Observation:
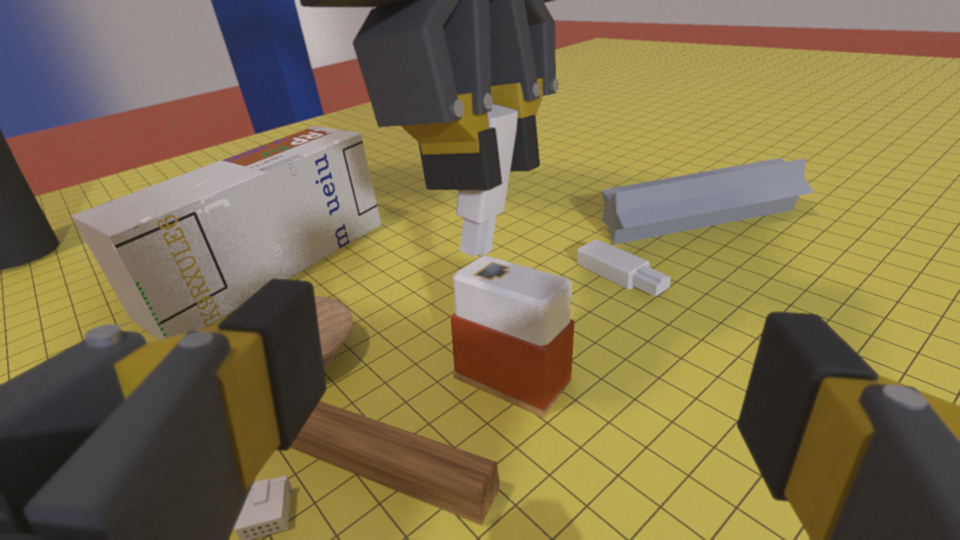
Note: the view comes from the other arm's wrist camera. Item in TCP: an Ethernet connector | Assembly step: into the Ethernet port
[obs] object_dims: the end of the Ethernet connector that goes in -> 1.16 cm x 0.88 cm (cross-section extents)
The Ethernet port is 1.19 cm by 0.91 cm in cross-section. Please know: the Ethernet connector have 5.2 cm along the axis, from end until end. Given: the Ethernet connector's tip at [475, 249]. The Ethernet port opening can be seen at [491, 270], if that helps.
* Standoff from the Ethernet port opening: 13.6 mm
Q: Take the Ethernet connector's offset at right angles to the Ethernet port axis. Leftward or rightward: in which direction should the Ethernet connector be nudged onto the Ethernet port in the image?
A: Rightward
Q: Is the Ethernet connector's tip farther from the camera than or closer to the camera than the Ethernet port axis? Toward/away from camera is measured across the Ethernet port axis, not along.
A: Closer
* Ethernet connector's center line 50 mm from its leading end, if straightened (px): [469, 114]
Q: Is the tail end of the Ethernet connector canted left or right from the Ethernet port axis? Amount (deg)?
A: Right, 9°
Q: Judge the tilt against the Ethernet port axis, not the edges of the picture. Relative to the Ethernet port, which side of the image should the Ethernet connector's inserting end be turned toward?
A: Right
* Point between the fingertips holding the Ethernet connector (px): [485, 177]
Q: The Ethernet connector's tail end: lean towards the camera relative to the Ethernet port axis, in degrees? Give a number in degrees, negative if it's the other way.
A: 3
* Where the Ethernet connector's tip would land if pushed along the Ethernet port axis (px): [477, 280]
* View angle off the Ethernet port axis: 63°
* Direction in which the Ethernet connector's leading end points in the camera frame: [-0.11, 0.85, 0.51]
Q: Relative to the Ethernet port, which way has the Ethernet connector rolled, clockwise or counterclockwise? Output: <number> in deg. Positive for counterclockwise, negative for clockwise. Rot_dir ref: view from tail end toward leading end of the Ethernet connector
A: 2
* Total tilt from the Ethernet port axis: 9°
